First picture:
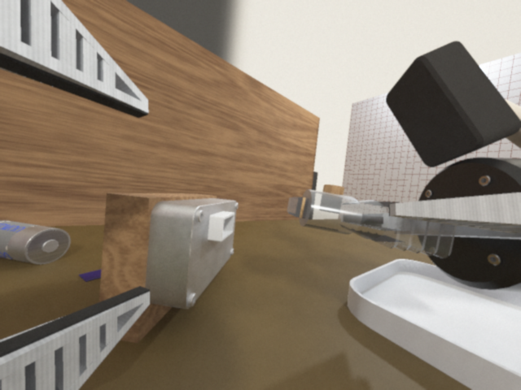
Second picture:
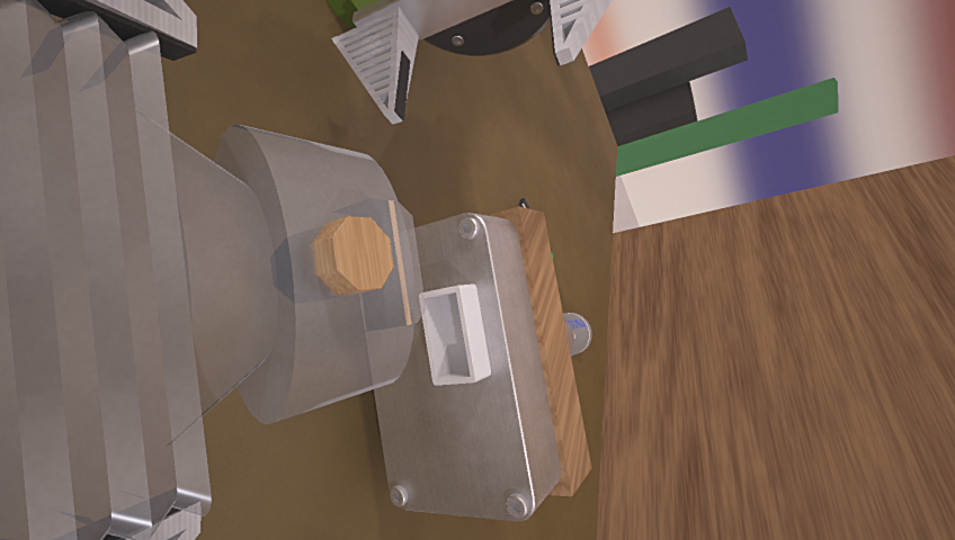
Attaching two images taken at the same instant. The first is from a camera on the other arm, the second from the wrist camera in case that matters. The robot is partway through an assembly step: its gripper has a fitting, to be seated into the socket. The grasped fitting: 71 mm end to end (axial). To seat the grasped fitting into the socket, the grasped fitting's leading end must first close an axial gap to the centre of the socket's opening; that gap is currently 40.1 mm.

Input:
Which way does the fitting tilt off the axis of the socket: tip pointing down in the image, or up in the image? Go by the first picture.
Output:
up

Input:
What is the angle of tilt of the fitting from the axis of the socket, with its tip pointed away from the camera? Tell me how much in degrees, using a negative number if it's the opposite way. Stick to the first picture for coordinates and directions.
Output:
-1
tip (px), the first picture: (288, 204)
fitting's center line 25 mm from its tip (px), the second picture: (296, 270)
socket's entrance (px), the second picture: (445, 336)

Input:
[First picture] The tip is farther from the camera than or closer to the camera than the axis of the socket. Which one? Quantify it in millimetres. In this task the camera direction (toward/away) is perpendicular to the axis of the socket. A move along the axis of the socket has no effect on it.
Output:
21 mm closer
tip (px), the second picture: (403, 266)
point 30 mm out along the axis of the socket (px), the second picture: (377, 354)
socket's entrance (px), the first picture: (228, 225)
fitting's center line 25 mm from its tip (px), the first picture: (330, 212)
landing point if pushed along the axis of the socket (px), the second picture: (493, 264)
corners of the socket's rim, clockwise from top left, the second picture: (422, 298), (456, 292), (470, 376), (436, 379)

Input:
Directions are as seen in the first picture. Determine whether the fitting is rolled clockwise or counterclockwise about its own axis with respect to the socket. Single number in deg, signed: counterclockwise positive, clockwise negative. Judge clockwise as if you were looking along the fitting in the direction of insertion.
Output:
-1

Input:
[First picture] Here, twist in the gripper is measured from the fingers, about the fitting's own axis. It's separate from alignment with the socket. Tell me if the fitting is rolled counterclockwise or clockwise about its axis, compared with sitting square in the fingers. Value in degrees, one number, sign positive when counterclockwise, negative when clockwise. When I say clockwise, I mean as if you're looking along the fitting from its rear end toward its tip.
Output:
9
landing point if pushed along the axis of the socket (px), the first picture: (223, 197)
